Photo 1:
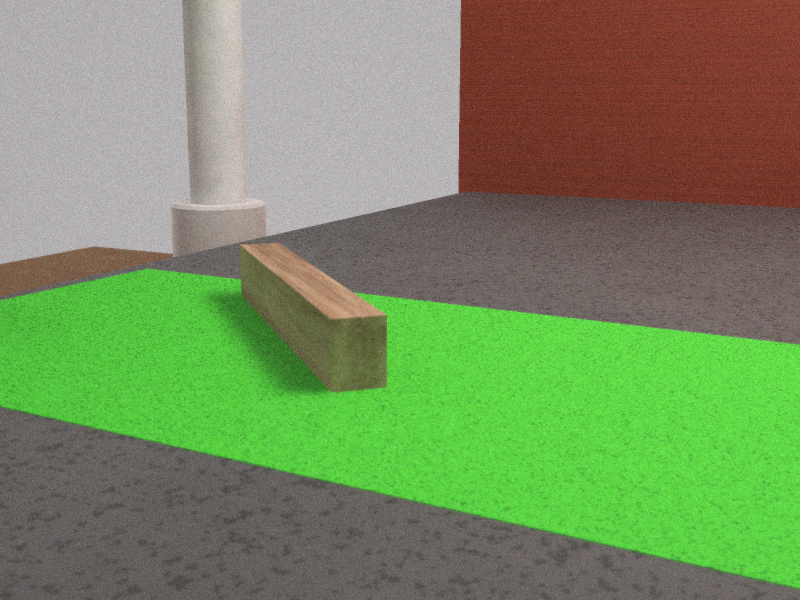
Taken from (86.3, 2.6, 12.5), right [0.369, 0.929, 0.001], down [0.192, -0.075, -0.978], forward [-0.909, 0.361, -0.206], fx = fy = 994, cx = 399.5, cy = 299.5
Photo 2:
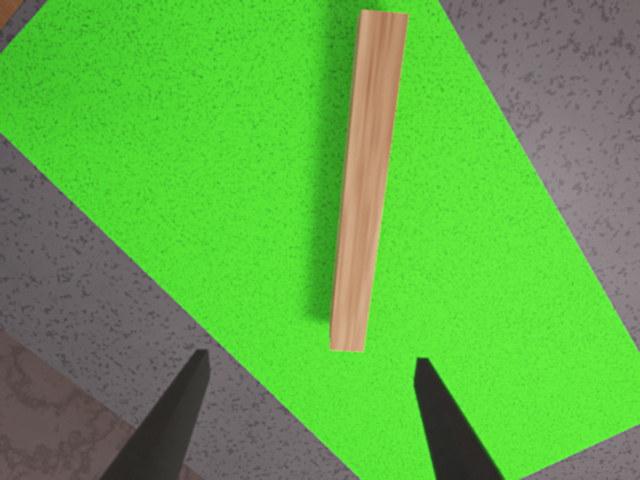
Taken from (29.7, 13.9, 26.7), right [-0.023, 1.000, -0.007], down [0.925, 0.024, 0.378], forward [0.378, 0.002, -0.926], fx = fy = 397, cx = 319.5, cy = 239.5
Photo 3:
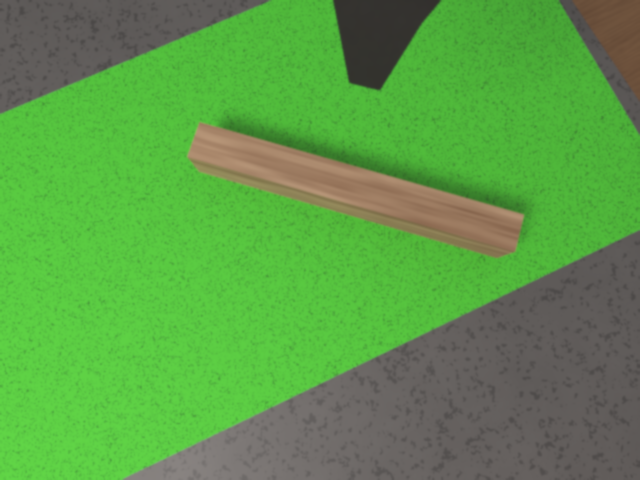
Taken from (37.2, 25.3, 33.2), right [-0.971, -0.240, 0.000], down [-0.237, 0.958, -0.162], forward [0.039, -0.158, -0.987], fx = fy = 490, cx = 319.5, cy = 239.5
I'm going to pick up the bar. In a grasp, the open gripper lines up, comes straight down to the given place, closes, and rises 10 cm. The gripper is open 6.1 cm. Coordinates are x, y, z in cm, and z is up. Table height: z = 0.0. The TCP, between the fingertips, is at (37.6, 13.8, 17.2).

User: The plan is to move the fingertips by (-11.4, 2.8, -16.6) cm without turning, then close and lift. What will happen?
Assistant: It's held firmly, and lifts cleanly.
